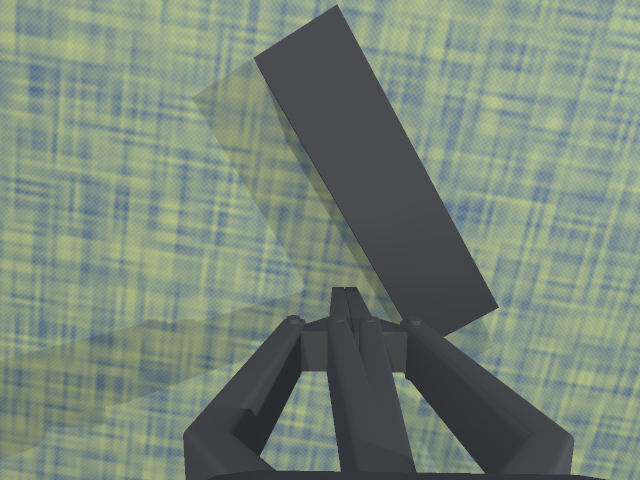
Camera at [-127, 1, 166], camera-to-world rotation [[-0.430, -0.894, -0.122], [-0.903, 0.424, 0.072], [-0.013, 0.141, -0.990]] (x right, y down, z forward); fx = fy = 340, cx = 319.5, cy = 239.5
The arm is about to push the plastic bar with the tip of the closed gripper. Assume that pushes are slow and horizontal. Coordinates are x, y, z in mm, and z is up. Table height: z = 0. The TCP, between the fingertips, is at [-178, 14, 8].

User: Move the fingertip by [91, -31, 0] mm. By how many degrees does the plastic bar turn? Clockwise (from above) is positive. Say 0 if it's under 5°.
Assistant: 14

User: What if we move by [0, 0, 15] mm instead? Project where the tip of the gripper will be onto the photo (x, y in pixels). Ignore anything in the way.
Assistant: [346, 312]
